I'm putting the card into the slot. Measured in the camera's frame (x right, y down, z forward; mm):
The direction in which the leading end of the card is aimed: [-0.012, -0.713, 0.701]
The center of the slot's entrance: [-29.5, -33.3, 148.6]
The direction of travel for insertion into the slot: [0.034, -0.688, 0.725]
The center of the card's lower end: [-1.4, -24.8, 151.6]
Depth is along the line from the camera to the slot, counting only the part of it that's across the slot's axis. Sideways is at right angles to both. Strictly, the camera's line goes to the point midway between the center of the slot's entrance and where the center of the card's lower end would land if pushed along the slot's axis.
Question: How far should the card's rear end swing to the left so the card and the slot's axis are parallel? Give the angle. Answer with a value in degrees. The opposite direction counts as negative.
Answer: 3
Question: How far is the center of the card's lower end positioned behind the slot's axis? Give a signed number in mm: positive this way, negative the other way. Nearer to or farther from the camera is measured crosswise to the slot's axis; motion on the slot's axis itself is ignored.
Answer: 1
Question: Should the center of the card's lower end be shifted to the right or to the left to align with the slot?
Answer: left
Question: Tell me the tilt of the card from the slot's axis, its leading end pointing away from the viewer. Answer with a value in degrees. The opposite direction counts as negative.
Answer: -1
